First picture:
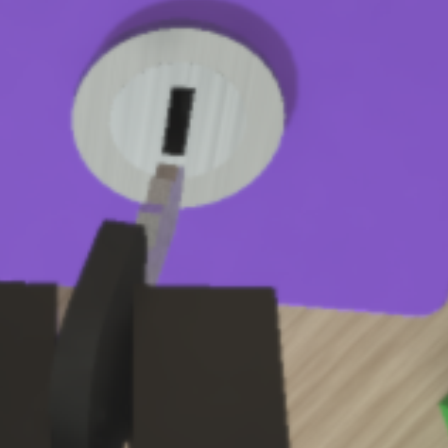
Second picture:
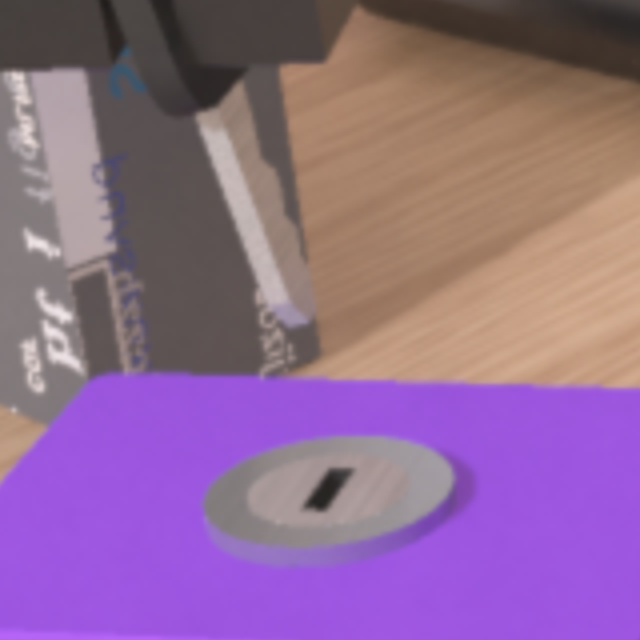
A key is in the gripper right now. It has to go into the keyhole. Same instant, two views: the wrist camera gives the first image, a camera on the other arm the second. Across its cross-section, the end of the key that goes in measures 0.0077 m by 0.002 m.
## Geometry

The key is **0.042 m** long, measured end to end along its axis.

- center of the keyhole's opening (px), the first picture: (178, 121)
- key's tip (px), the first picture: (173, 175)
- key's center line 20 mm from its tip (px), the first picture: (128, 299)
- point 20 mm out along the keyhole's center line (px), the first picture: (184, 239)
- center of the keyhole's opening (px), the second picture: (328, 489)
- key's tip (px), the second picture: (302, 319)
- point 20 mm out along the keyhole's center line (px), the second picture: (295, 270)
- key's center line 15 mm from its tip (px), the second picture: (239, 152)
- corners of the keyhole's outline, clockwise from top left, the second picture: (329, 468), (356, 468), (326, 511), (299, 510)
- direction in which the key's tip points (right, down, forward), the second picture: [0.26, 0.85, 0.45]
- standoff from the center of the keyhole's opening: 14.2 mm
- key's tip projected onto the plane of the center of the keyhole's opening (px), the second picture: (325, 473)
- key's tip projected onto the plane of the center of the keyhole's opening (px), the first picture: (169, 94)
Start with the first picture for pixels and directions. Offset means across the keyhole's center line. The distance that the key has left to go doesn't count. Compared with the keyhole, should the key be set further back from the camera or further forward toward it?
Further back
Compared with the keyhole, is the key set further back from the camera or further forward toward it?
Further forward
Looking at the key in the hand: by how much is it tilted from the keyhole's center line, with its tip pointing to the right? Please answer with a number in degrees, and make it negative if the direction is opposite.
12.3
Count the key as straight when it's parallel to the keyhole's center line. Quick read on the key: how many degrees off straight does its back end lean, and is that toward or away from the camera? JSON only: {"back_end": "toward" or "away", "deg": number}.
{"back_end": "toward", "deg": 3.1}
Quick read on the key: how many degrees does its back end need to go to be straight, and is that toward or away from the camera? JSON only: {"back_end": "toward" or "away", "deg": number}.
{"back_end": "away", "deg": 3.1}
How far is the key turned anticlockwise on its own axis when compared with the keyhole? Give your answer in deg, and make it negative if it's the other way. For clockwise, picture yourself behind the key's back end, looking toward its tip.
5.0
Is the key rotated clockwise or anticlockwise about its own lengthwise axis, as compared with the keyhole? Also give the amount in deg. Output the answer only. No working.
5.0 deg anticlockwise
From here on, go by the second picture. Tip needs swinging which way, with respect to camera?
Away from the camera.
